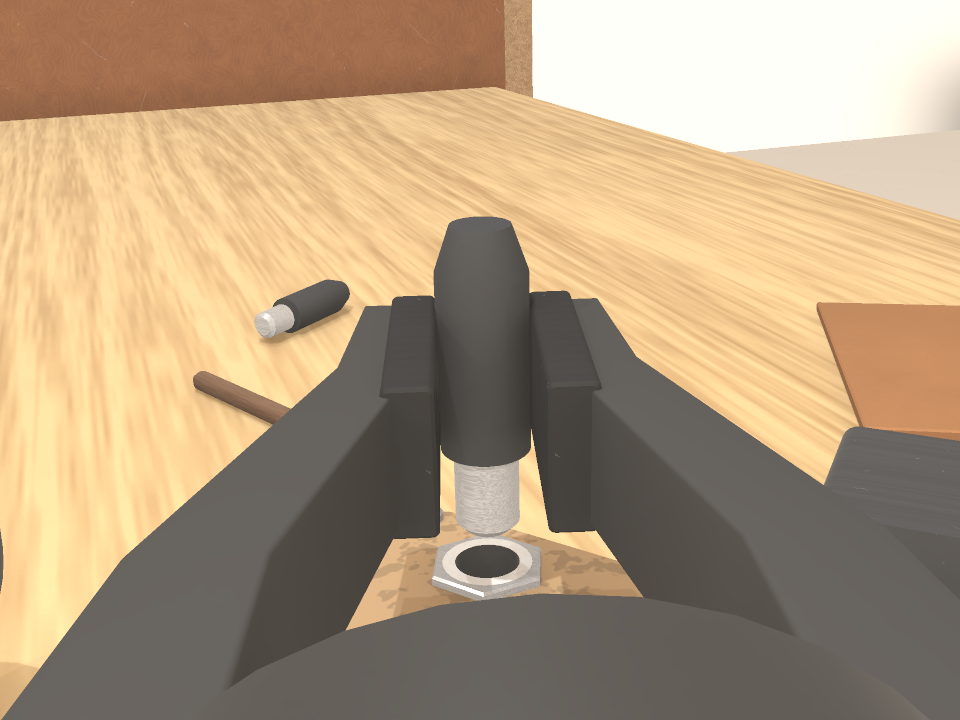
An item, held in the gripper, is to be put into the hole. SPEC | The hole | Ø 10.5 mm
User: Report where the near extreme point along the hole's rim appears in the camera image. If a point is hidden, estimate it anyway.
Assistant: [487, 578]
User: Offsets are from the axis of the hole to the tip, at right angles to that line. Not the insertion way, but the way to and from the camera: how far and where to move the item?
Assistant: 1 mm farther from the camera
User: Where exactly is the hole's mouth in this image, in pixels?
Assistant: [487, 561]
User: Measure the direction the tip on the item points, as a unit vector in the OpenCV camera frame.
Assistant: [0.03, 0.93, 0.37]
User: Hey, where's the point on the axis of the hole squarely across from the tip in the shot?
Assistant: [486, 522]
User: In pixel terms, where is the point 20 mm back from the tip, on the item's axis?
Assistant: [485, 410]
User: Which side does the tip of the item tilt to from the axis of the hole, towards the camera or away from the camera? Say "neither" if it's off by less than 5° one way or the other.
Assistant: neither
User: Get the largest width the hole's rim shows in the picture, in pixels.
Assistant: 65
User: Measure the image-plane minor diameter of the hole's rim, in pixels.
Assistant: 33
